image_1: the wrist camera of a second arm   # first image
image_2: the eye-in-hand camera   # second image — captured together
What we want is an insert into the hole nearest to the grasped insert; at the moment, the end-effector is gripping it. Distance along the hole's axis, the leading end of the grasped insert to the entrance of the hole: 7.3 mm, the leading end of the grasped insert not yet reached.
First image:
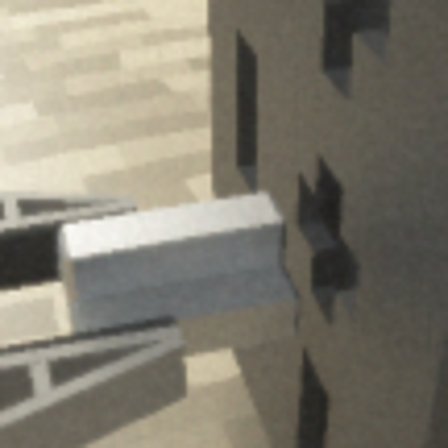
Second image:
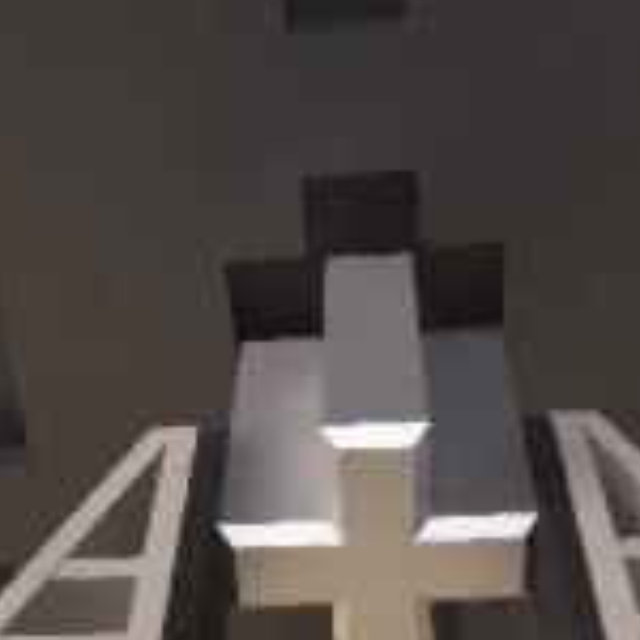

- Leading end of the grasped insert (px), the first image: (278, 267)
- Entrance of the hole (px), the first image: (325, 243)
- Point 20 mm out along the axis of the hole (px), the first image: (194, 265)
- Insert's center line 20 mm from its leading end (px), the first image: (145, 290)
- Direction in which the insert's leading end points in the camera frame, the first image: [0.98, -0.18, 0.12]
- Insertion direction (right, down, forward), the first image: [0.98, -0.18, 0.12]
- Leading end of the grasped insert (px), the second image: (372, 367)
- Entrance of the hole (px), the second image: (368, 303)
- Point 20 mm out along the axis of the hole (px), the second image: (372, 407)
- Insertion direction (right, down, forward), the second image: [-0.03, -0.44, 0.90]
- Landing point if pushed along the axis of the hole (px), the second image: (371, 332)
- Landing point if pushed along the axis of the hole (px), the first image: (324, 259)
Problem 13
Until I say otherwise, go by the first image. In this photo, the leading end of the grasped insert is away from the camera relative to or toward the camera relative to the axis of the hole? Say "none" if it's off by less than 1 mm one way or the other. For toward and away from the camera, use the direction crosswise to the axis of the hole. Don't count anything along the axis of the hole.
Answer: Away
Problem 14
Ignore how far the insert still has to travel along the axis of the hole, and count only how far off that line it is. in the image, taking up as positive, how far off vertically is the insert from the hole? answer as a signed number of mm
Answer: -2.3 mm
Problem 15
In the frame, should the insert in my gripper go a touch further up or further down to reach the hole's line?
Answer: up
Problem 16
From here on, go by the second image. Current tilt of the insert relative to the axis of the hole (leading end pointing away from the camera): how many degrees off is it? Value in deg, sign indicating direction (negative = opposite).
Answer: 0
